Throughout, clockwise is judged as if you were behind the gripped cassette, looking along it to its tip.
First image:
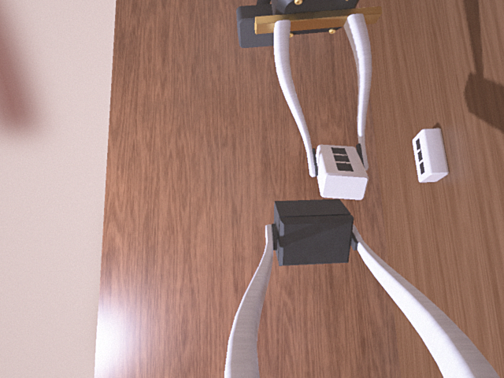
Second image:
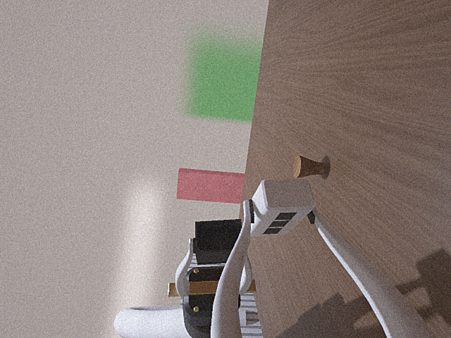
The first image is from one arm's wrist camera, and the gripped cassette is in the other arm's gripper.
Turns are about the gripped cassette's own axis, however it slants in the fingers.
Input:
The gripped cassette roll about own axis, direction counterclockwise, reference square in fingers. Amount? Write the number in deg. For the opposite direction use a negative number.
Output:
+6.4
